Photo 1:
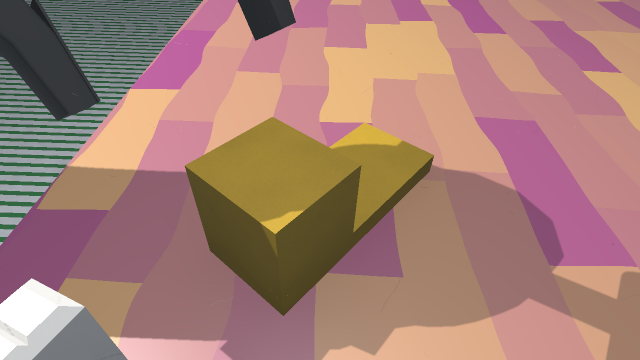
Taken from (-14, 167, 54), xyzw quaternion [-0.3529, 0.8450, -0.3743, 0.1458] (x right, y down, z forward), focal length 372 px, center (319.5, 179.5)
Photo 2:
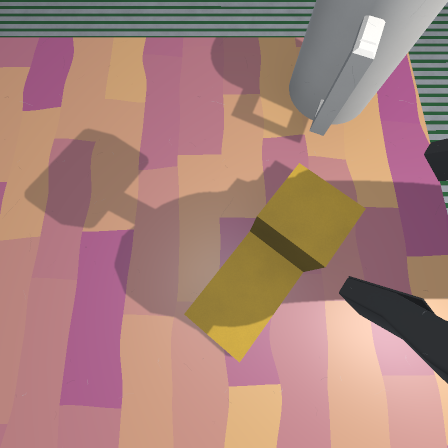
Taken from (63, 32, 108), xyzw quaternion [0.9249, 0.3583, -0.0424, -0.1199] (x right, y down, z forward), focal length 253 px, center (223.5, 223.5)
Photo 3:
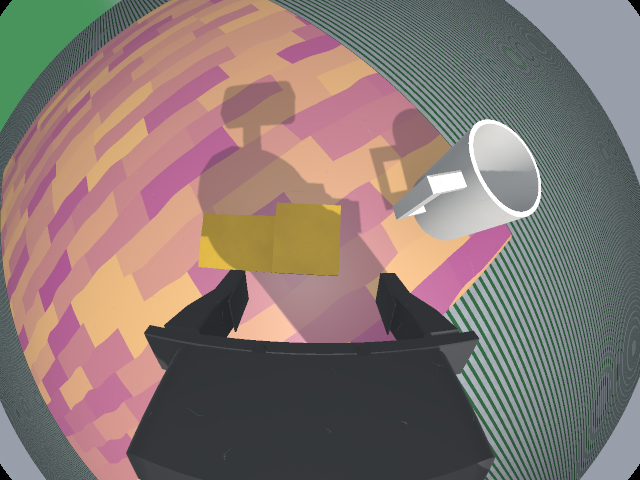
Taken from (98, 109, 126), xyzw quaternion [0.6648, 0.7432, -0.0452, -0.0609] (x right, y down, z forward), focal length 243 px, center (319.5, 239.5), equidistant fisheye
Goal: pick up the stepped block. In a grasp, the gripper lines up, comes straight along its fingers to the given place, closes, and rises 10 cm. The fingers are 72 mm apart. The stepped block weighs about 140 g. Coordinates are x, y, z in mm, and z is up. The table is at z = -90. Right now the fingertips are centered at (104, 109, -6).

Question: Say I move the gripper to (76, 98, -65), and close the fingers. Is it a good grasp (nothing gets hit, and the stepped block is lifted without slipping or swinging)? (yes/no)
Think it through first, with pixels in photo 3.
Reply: Open fingertips: (257, 245) and (347, 247)
Their height above the table: 25 mm
Way in: clear.
The fingers overlap it by 35 mm from their tips.
Width at the pads: 45 mm
Once gripped, the pads press on it head-on.
Weight: about 140 g
Center of mass: (286, 243)
The pads can hold that.
Answer: yes
